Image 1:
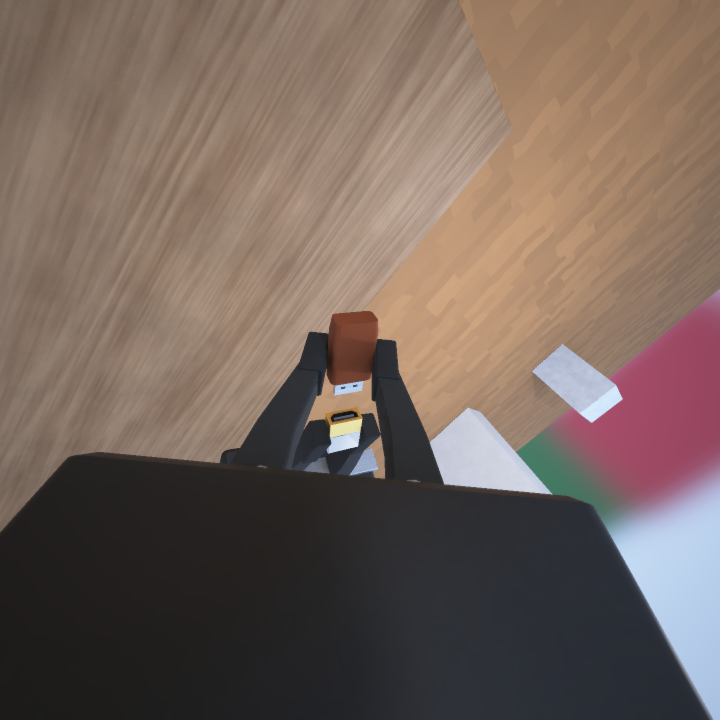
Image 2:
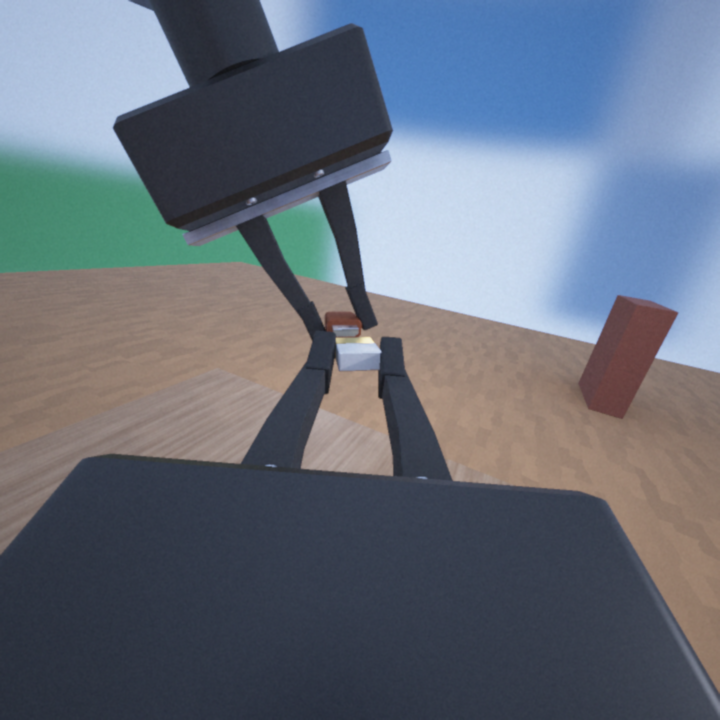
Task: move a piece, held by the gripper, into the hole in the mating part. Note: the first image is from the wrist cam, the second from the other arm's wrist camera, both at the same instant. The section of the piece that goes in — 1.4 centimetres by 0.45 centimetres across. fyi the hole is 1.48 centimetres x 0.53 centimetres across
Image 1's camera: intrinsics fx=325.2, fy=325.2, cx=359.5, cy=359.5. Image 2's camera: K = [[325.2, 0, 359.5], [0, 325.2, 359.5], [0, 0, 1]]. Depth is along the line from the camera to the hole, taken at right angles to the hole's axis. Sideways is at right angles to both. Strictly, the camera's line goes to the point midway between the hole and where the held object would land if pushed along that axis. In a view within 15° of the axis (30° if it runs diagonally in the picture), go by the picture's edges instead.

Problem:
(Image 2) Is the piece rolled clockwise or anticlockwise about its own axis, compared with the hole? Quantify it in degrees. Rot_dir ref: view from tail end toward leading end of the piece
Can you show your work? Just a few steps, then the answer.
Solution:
Across its leading end, its midline runs from [333, 332] to [358, 332]
Matched to the hole, that would run from [333, 332] to [358, 332]
So it's rolled about 0°
Answer: 0 degrees

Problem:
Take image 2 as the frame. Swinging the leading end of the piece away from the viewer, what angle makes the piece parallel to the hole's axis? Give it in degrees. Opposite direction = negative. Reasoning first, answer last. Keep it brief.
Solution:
Leading end at [346, 332]
30 mm back along its center line: [340, 321]
If it were straight, that would be at [340, 321]
The difference has a component of 0.1 px toward the viewer
At about 1.54 px/mm, that's 0.1 / 1.54 = 0.1 mm
Its tail end leans asin(0.1 / 30) = 0° that way
Answer: 0

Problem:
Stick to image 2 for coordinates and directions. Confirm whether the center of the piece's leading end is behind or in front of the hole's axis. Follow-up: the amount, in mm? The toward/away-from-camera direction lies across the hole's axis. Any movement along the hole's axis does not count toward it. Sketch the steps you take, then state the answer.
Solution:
Image 2: leading end at [346, 332], hole at [352, 346]
Image 1: leading end at [346, 390], hole at [344, 415]
Let g be the gap along the axis, d the offset away from image 2's camera, and s the offset to the right in image 2
s ≈ 0.2 mm
In image 2 it looks 8.4 mm out along the axis: 0.3 g - 0.95 d = 8.4
In image 1 it looks 12.4 mm out along the axis: 0.68 g + 0.73 d - 0.05 s = 12.4
Solving: g = 20.7 mm, d = -2.3 mm
Answer: in front, 2.3 mm
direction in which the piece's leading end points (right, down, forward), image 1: [-0.11, 0.79, 0.60]
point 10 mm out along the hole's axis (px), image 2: [349, 341]
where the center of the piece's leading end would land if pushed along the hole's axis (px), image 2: [350, 342]
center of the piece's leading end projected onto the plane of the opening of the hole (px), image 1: [343, 419]
